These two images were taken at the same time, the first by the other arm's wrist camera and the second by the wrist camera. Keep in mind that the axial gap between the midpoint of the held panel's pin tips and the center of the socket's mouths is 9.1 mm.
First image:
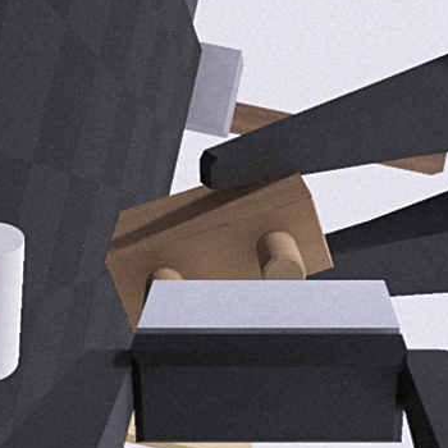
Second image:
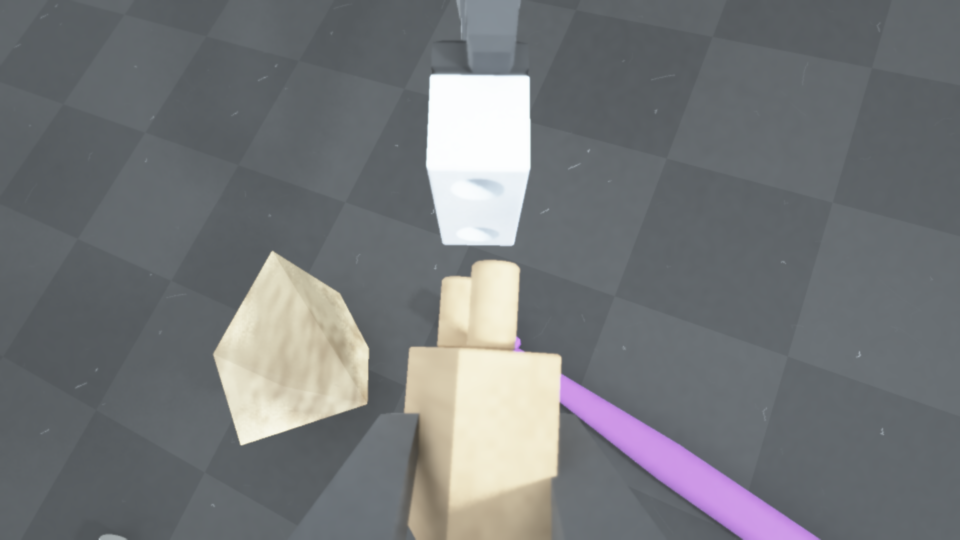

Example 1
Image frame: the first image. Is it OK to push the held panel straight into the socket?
Not yet. Swing the held panel's rear end 6 degrees to the right and 3 degrees toward the viewer, pivoting on its tip. Roll it 17 degrees anticlockwise, as seen from its rear end. Move the held panel 8.3 mm to the right and 0.7 mm toward the viewer. Then push it straight in.
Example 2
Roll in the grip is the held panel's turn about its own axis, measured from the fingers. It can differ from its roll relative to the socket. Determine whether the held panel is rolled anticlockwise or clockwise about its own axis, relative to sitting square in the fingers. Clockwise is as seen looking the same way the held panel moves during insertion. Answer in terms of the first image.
Clockwise
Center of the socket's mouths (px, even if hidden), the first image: (268, 320)
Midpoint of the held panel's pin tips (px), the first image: (224, 296)
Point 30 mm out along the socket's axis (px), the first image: (268, 250)
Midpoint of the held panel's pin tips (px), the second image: (476, 272)
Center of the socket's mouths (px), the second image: (478, 214)
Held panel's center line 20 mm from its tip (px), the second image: (470, 375)
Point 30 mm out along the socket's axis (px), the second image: (475, 377)
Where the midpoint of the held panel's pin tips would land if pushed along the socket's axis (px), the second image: (477, 228)
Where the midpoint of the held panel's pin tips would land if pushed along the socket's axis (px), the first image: (221, 320)
